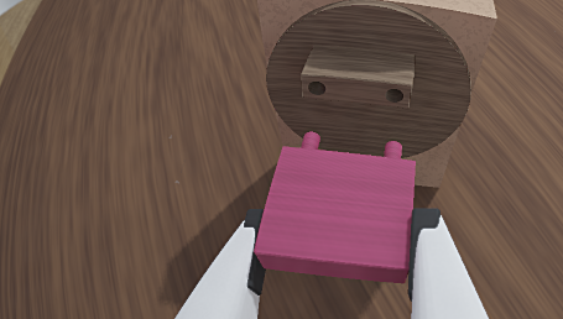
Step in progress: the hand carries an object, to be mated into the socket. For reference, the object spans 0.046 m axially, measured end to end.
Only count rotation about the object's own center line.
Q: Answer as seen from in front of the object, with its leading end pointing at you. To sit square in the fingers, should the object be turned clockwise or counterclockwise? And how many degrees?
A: clockwise, 13°
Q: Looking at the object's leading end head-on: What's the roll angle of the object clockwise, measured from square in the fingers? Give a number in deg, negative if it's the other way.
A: -13
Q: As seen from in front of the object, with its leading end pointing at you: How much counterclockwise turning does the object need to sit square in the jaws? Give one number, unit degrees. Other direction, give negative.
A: -13
